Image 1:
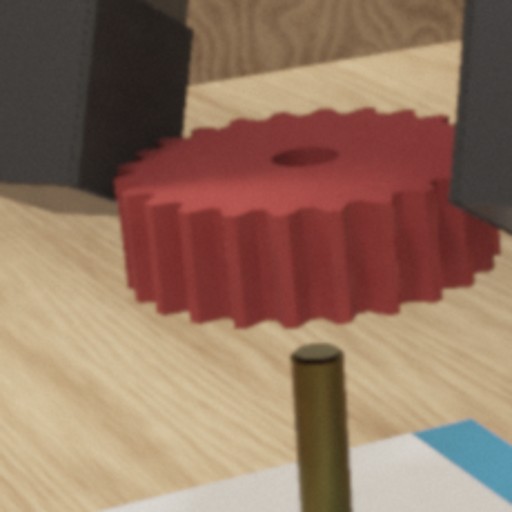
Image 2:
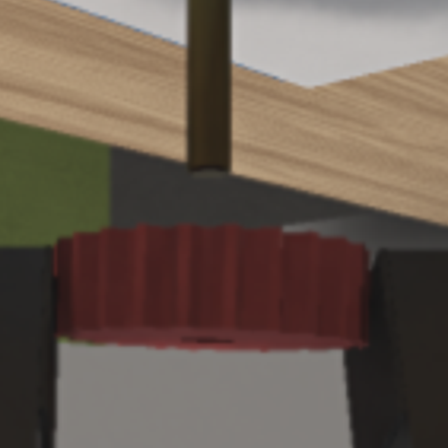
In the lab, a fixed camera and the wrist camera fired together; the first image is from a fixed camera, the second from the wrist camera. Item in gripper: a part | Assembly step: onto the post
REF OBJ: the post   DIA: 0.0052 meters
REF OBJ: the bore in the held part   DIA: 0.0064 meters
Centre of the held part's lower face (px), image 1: (314, 262)
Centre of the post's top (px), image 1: (316, 350)
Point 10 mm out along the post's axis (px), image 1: (310, 250)
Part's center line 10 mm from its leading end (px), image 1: (305, 160)
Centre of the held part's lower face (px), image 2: (210, 249)
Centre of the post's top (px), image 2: (208, 174)
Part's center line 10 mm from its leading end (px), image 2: (207, 338)
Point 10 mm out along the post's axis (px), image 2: (208, 261)
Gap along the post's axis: 8.7 mm
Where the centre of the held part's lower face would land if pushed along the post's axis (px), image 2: (210, 173)
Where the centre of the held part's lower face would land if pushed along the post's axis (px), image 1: (319, 348)
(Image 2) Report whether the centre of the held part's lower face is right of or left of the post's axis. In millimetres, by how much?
Right, 0.2 mm
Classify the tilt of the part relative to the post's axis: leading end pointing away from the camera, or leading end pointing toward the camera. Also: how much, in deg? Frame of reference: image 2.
Toward, 0.7°
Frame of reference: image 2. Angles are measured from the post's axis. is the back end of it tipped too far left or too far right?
left
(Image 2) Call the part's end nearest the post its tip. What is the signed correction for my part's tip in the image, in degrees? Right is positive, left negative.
-1.5°
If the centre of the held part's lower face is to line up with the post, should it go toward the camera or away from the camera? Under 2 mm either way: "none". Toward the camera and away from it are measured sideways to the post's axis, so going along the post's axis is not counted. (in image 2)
none
